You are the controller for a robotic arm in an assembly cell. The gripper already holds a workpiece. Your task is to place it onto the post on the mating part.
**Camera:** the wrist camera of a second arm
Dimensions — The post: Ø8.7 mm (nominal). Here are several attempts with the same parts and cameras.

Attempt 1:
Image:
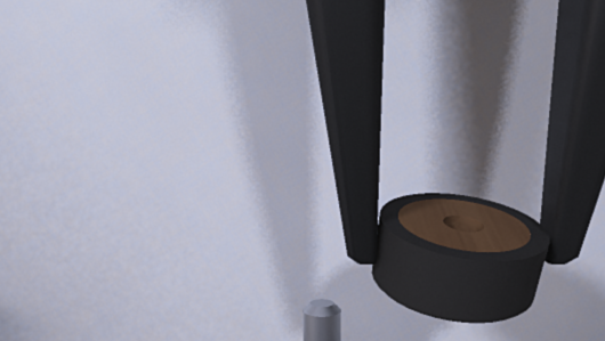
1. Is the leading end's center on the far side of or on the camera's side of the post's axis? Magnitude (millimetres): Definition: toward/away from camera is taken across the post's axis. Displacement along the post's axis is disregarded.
far side, 5 mm
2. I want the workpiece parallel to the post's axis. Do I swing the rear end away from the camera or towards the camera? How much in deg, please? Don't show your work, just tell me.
away, 8.8°
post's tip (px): [321, 302]

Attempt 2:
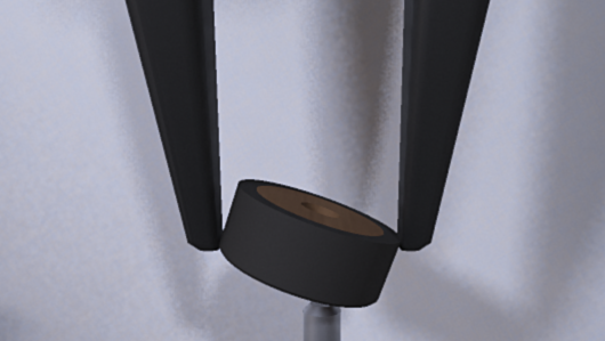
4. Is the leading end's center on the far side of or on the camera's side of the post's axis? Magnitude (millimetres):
camera's side, 3 mm
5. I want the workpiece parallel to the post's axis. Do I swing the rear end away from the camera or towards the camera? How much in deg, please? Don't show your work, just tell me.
towards, 1.6°
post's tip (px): [321, 302]
